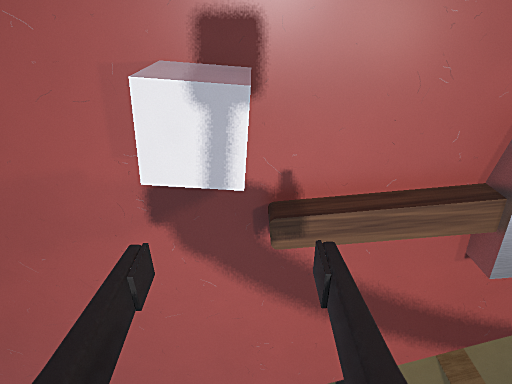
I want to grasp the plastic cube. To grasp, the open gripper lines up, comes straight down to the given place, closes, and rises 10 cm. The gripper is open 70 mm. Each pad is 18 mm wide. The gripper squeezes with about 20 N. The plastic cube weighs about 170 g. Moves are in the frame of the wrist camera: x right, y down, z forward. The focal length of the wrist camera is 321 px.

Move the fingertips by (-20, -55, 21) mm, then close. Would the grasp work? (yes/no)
no

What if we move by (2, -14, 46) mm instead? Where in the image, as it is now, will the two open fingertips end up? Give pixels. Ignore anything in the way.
(181, 218) and (303, 216)

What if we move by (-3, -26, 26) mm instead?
(162, 197) and (298, 195)

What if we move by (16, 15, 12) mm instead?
(194, 285) and (343, 283)

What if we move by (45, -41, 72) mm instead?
(256, 173) and (362, 171)

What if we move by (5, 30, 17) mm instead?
(172, 313) and (317, 311)

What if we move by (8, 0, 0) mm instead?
(170, 258) and (332, 256)

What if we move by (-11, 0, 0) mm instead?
(127, 258) and (289, 256)
